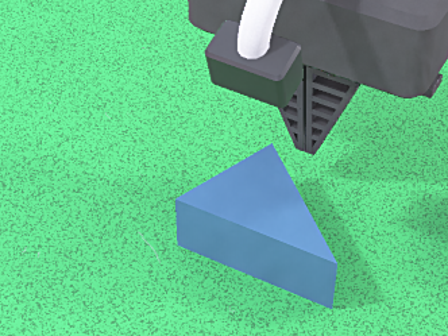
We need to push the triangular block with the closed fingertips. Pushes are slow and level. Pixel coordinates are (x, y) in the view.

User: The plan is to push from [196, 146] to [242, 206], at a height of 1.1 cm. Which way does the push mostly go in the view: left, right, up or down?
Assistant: down

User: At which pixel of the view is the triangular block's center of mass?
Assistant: [259, 223]

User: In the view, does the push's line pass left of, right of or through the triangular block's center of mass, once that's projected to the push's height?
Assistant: Through it

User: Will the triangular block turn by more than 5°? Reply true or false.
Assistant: false
